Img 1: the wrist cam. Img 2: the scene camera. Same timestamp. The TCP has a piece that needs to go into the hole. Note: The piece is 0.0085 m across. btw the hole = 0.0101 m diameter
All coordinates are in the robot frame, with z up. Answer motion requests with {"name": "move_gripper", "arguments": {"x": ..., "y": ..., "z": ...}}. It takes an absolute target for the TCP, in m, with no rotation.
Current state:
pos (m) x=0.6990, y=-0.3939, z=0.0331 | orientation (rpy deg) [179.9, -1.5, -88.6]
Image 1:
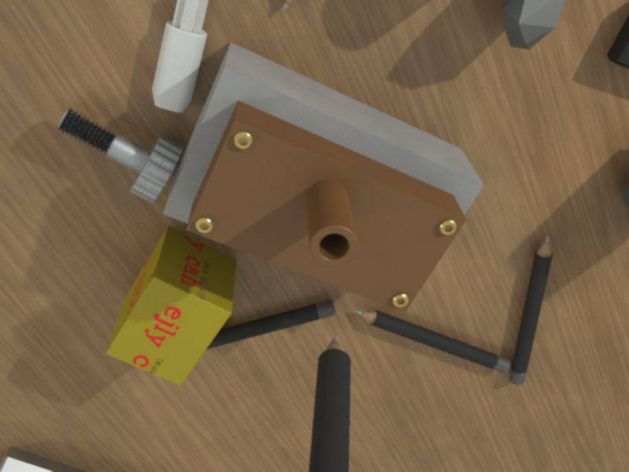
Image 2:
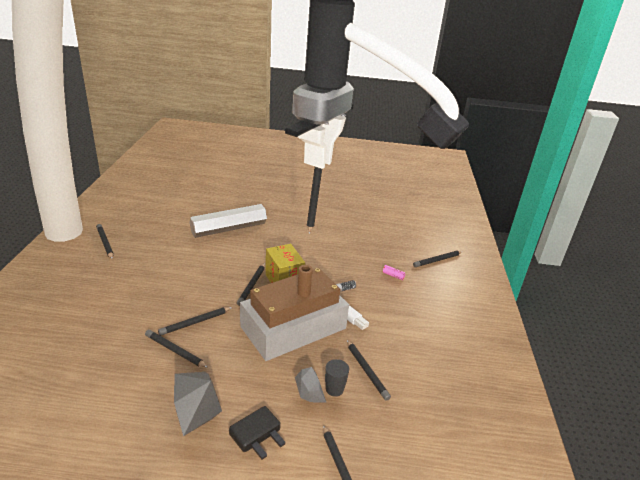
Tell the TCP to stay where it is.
{"name": "move_gripper", "arguments": {"x": 0.6990, "y": -0.3939, "z": 0.0331}}
